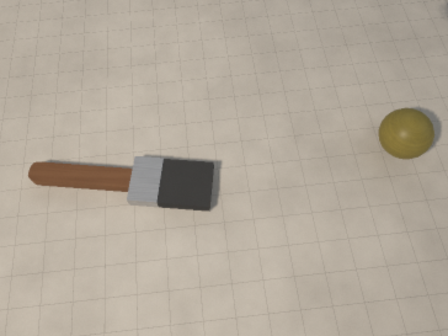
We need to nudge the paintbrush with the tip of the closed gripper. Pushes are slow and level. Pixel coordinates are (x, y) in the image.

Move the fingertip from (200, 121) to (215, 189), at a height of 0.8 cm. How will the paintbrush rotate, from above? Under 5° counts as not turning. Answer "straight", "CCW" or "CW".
CW
